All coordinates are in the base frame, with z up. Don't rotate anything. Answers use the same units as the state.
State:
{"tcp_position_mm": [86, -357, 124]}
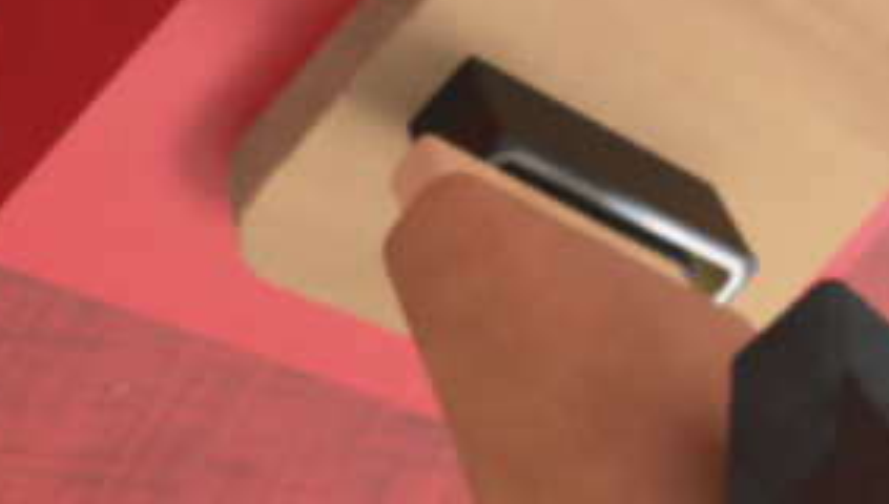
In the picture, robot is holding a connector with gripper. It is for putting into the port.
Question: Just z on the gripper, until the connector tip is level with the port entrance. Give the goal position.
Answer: [86, -357, 121]
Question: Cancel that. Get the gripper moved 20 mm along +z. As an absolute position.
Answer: [86, -357, 144]
